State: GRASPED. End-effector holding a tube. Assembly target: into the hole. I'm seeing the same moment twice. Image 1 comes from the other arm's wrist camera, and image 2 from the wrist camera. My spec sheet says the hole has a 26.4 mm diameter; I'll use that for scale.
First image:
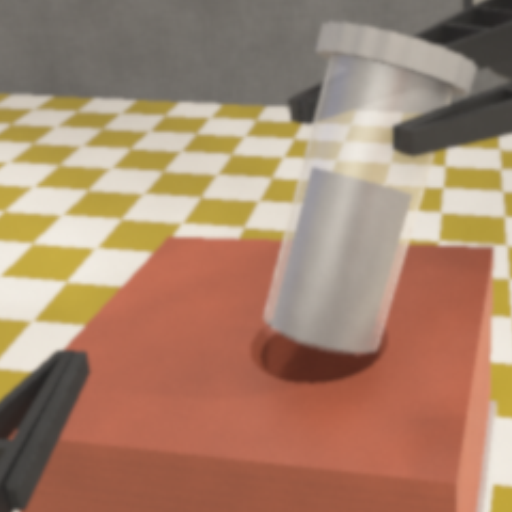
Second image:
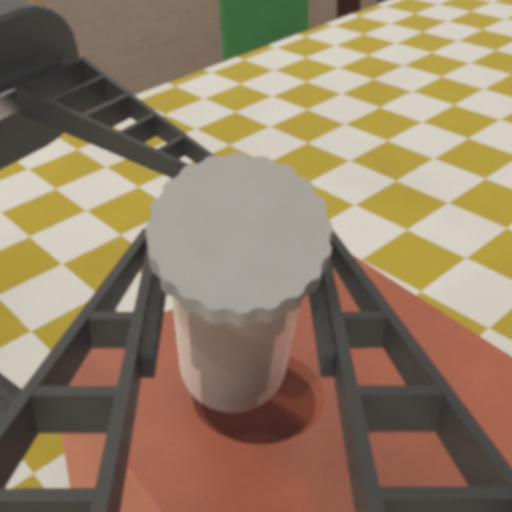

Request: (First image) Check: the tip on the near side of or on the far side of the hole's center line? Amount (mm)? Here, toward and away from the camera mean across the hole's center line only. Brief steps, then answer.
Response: The first image: tip at (319, 335), hole at (319, 342)
The second image: tip at (232, 361), hole at (258, 393)
Let g be the gap along the axis, d the offset away from the first image's camera, and s the offset to the right in the first image
s ≈ 0.3 mm
In the first image it looks 1.3 mm out along the axis: 0.84 g + 0.55 d = 1.3
In the second image it looks 7.0 mm out along the axis: 0.73 g - 0.38 d - 0.57 s = 7.0
Solving: g = 6.2 mm, d = -7.0 mm
So: 7.0 mm to the near side
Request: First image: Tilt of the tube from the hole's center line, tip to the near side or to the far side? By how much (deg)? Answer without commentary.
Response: 18° to the near side
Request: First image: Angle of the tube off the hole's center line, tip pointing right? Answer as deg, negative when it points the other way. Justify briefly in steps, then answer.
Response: Tip at (319, 335)
50 mm back along its center line: (386, 93)
If it were straight, that would be at (292, 94)
The difference has a component of 98.2 px right
At about 5.43 px/mm, that's 98.2 / 5.43 = 18.1 mm
Its back end leans asin(18.1 / 50) = 21° that way, so its tip points left
So: -21
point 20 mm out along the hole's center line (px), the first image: (310, 261)
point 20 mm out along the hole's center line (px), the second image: (259, 324)
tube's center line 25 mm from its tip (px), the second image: (235, 315)
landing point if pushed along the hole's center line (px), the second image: (233, 381)
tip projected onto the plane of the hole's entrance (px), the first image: (322, 360)
